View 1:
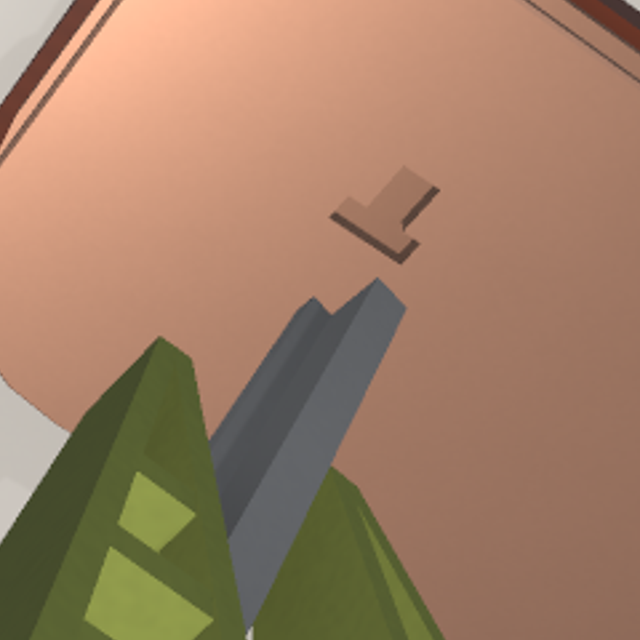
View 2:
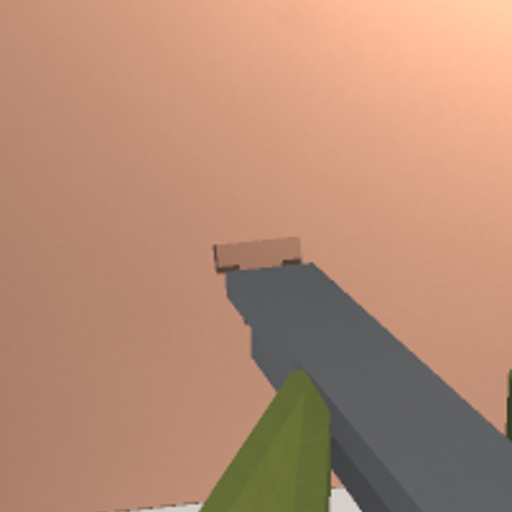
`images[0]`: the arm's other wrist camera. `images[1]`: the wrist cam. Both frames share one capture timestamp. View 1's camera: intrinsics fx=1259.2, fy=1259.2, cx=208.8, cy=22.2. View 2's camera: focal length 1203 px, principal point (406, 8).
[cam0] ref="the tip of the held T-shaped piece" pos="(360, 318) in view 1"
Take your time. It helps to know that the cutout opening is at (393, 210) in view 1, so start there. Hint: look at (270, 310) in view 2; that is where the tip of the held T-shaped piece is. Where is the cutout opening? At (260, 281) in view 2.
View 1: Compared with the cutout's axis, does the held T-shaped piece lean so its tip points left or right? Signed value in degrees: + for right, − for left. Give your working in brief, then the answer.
Tip at (360, 318)
20 mm back along its center line: (284, 453)
If it were straight, that would be at (376, 504)
The difference has a component of 84.9 px left
At about 15.77 px/mm, that's 84.9 / 15.77 = 5.4 mm
Its back end leans asin(5.4 / 20) = 16° that way, so its tip points right
So: 16

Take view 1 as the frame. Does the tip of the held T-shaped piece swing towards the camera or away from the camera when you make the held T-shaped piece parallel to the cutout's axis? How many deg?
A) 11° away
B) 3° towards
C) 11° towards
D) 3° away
C

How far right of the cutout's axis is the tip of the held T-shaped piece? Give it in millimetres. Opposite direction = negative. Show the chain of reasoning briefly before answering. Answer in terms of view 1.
Tip at (360, 318), cutout at (393, 210)
Gap along the axis ≈ 14.7 mm
Pushed straight in, it lands at (351, 221)
Its miss has a component of 42.7 px left
Scale that way ≈ 11.35 px/mm
Offset = 42.7 / 11.35 = 3.8 mm
So: -3.8
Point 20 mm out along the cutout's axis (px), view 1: (413, 348)
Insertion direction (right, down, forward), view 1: [0.06, -0.37, 0.93]
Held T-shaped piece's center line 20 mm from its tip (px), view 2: (345, 399)
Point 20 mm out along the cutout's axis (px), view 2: (241, 379)
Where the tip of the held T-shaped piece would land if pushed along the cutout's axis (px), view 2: (281, 247)

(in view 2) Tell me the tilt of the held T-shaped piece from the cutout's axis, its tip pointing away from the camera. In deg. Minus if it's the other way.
9

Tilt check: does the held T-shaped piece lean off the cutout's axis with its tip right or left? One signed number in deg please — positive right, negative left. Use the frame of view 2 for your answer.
-17
